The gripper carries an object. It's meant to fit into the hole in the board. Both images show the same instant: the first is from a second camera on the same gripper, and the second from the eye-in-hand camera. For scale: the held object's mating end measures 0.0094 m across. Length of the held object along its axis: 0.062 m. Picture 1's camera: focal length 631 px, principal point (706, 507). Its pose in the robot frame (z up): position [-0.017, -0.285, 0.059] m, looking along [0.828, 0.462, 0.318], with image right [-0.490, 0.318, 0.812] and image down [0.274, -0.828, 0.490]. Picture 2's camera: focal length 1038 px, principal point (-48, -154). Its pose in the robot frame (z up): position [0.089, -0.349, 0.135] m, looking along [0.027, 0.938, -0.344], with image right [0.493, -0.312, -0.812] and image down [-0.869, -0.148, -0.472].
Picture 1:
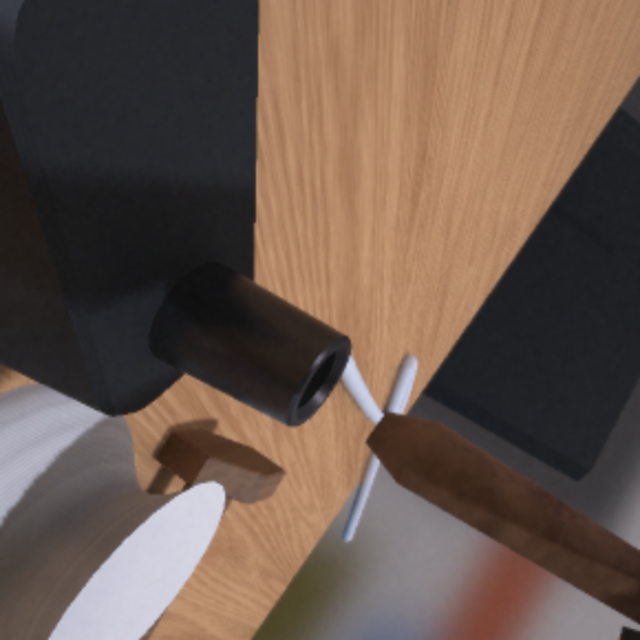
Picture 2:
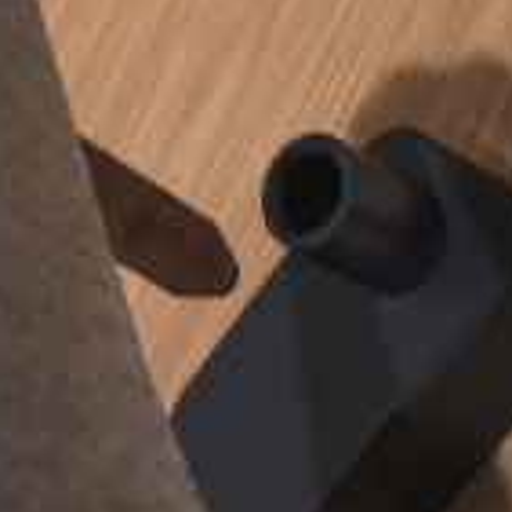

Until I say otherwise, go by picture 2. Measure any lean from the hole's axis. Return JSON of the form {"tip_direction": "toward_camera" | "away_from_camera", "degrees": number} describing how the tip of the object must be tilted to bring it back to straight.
{"tip_direction": "toward_camera", "degrees": 2}
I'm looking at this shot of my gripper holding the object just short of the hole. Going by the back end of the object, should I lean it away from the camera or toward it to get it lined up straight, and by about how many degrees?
Away from the camera, 2°
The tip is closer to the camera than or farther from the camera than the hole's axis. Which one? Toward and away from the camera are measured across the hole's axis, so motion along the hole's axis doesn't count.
closer
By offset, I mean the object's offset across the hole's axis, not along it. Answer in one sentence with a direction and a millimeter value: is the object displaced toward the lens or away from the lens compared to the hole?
It is displaced 4.3 mm toward the lens.
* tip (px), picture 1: (376, 426)
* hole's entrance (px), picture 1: (322, 383)
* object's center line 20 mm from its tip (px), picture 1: (516, 512)
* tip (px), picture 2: (223, 276)
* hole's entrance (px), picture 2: (304, 188)
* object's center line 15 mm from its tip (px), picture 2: (133, 220)
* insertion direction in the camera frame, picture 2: [0.81, 0.47, 0.34]
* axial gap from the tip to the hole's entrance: 10.8 mm
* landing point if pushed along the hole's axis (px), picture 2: (289, 306)
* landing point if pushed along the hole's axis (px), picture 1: (287, 378)
